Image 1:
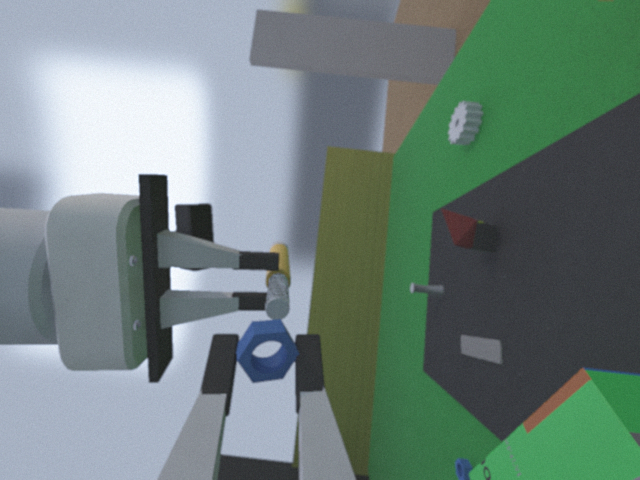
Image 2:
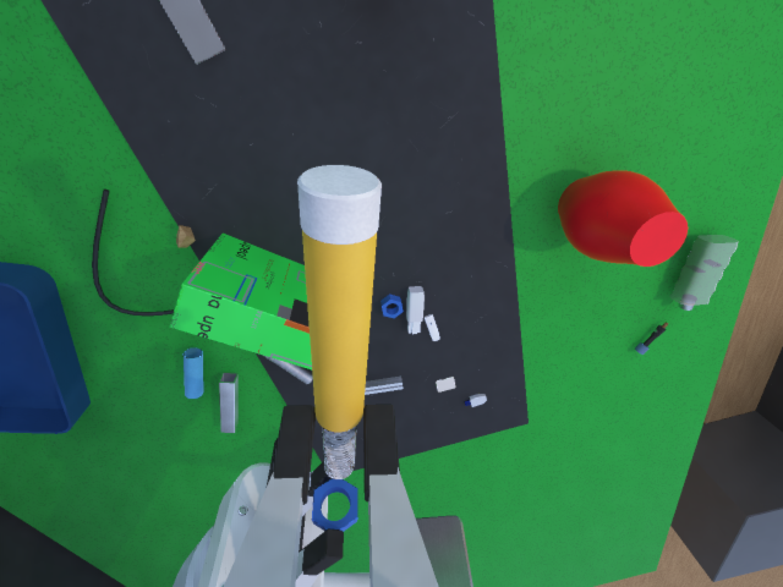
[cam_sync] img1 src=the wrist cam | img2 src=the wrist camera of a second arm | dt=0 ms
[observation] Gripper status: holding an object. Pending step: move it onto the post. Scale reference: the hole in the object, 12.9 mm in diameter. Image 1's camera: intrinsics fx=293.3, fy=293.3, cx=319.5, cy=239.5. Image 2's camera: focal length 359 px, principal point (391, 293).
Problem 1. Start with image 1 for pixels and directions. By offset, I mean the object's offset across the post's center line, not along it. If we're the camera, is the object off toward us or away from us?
away from us
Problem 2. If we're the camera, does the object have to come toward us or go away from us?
toward us
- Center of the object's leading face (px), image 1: (265, 342)
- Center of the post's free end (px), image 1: (277, 309)
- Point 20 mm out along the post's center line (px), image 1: (277, 331)
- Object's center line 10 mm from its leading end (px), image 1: (269, 357)
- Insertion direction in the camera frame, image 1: [-0.13, -0.21, 0.97]
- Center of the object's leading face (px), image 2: (335, 503)
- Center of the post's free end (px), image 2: (339, 464)
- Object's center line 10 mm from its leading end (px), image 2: (335, 508)
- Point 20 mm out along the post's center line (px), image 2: (339, 486)
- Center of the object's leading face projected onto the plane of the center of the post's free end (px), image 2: (335, 476)
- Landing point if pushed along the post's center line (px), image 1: (268, 312)
